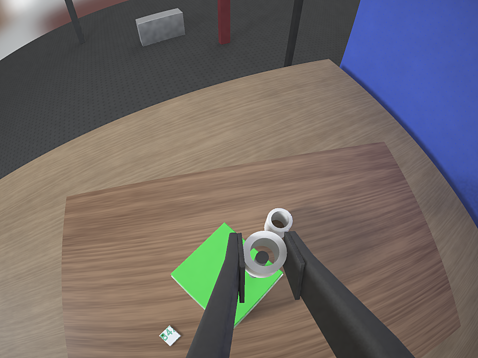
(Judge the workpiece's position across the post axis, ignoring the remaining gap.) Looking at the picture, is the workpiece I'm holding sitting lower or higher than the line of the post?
lower
